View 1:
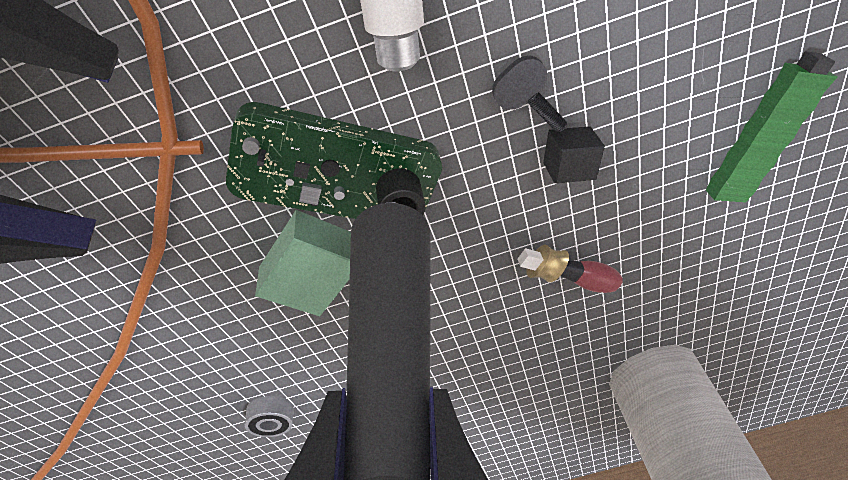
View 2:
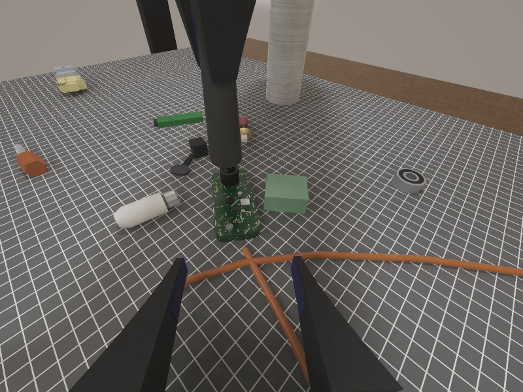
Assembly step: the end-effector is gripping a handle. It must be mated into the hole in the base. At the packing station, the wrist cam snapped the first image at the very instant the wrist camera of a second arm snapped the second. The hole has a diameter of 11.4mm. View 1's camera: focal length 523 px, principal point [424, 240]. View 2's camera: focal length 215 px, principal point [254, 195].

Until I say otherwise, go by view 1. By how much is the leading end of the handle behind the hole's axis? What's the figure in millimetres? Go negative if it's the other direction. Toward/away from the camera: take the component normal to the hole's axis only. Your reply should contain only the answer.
-4.2

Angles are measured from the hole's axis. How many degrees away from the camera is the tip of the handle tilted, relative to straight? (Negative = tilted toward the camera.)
2.4°

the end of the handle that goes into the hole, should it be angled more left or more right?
left

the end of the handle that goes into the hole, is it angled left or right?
right
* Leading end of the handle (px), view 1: [391, 211]
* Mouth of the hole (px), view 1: [402, 209]
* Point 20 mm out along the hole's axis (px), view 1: [408, 243]
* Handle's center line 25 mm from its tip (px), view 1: [390, 254]
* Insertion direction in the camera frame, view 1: [-0.13, -0.66, 0.74]
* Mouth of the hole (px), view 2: [229, 168]
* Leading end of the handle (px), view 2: [227, 168]
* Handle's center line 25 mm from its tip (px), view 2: [225, 147]
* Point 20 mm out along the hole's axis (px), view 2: [227, 151]
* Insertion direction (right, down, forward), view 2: [-0.02, 0.70, 0.72]
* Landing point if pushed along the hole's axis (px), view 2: [227, 172]
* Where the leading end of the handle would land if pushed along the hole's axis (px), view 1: [390, 203]
